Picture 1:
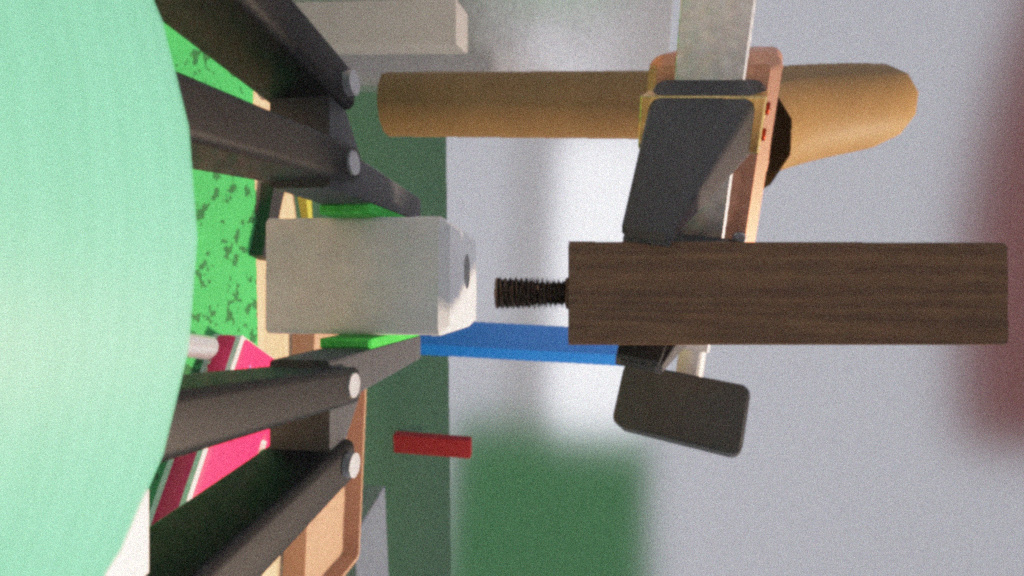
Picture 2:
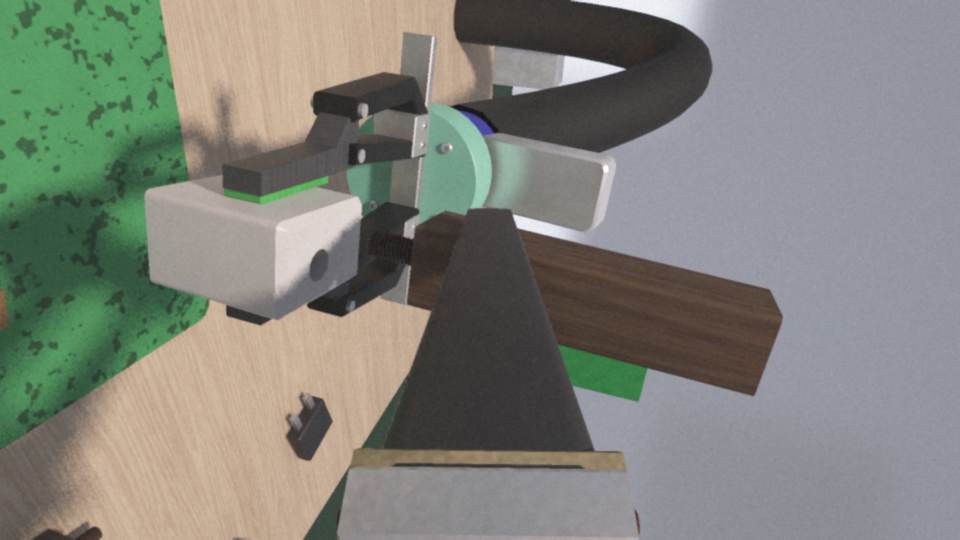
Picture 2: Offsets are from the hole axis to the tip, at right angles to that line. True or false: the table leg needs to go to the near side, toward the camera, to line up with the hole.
True

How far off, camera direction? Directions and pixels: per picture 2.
9.4 mm too far from the camera.

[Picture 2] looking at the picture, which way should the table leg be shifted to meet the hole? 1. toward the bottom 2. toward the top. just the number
1
